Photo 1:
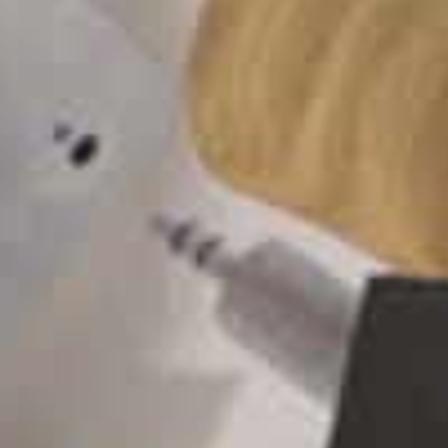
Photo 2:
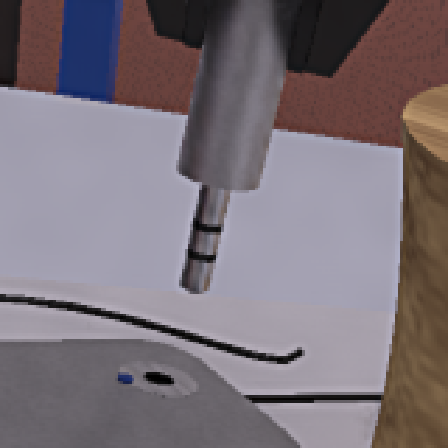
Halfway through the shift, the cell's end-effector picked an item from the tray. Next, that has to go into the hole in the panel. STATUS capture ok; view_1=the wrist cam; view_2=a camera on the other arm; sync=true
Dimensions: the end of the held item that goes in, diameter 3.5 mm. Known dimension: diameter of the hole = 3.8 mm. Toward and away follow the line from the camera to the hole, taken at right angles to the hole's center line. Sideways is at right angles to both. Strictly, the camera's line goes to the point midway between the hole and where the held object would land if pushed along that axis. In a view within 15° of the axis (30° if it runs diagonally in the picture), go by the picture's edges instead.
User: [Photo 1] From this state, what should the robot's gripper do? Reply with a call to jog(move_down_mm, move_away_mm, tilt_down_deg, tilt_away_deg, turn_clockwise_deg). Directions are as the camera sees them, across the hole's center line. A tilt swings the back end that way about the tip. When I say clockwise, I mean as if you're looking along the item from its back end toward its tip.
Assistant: jog(-1.3, -1.1, 0, 1, 0)
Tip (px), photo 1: [157, 218]
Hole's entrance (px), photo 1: [84, 150]
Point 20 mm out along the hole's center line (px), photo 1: [213, 240]
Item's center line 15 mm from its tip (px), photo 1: [261, 290]
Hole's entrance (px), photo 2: [158, 379]
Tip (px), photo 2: [193, 290]
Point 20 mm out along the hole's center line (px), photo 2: [194, 222]
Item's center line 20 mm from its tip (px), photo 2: [229, 125]
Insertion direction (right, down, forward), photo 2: [-0.21, 0.89, 0.40]
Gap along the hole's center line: 12.0 mm
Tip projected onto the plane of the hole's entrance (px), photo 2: [172, 383]
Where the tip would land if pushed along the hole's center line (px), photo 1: [82, 165]
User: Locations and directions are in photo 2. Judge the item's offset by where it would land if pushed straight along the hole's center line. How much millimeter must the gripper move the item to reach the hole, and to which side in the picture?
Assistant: 1.7 mm to the left
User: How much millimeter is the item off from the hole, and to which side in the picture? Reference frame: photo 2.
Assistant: 1.7 mm to the right
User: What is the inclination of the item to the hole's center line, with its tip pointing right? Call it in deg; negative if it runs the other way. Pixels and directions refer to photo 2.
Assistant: 0.5
